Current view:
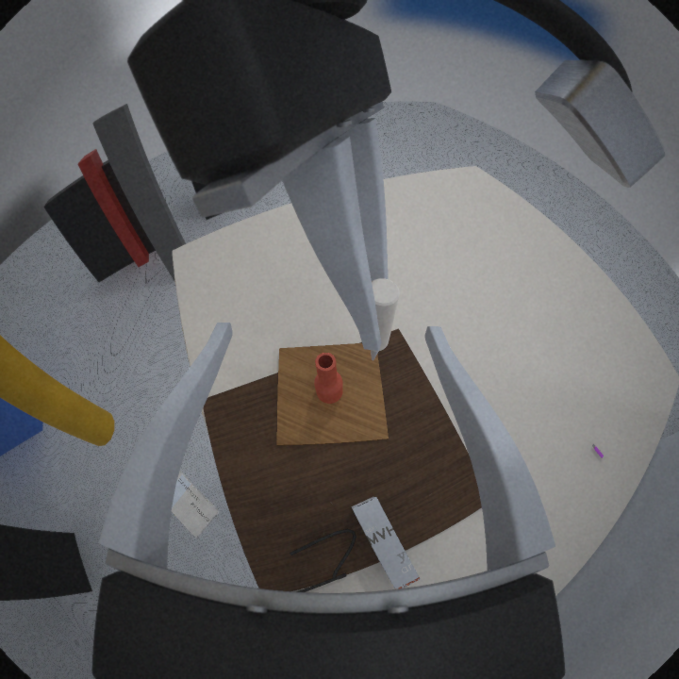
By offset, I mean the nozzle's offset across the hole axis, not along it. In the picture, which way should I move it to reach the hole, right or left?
left

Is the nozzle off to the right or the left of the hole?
It's off to the right.

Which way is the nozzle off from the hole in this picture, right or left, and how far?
Right, 39.8 mm

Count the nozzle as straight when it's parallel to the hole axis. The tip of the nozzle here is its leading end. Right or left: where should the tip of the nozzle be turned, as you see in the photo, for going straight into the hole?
left

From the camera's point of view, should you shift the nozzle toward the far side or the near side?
The far side

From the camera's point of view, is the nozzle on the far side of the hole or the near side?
The near side

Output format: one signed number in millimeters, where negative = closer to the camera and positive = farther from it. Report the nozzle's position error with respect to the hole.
-7.6

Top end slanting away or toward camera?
toward

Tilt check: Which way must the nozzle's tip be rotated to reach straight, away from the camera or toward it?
The tip must be rotated 5° toward the camera.

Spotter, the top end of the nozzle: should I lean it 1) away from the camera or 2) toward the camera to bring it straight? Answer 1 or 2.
1
